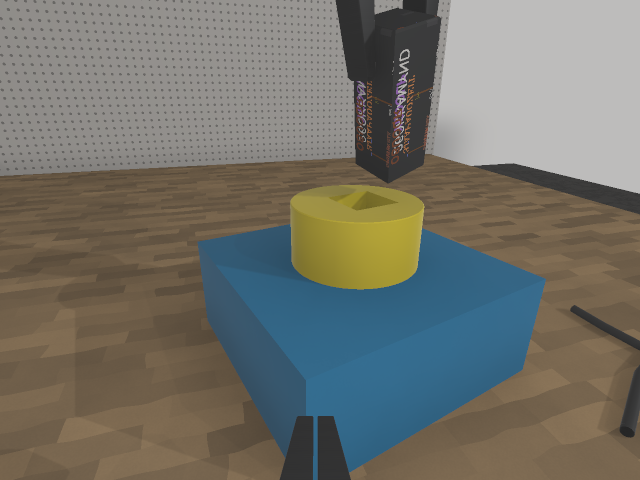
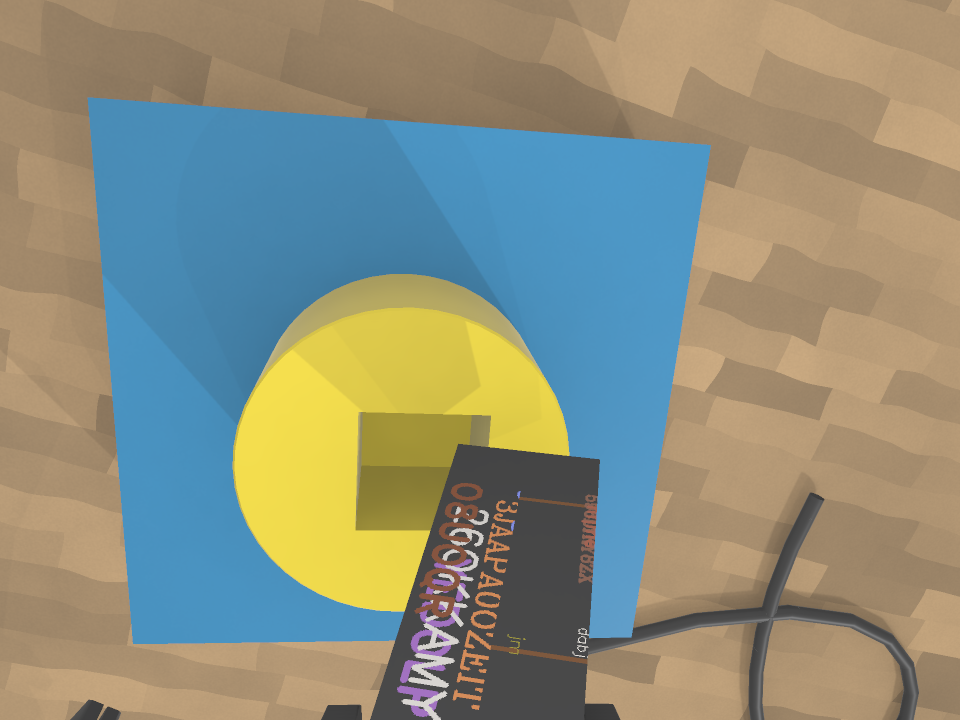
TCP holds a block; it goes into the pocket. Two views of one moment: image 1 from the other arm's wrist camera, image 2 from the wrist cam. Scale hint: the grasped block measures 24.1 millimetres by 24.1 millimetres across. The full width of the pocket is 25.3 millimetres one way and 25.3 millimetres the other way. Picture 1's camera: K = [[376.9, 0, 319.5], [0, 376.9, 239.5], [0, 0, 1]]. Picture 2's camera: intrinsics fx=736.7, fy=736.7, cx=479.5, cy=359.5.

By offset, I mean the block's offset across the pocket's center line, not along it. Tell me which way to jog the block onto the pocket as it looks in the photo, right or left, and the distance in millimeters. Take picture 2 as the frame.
Left, 18 millimeters
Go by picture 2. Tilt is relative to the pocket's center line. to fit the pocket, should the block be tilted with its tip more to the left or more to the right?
left
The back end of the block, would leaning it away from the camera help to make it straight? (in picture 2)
No
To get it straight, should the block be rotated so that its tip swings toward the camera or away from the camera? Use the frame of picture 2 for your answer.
Away from the camera
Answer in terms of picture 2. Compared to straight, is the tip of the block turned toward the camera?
Yes
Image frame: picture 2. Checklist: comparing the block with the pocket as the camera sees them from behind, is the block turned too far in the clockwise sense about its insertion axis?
No
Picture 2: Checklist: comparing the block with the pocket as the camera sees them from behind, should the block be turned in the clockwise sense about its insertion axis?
Yes
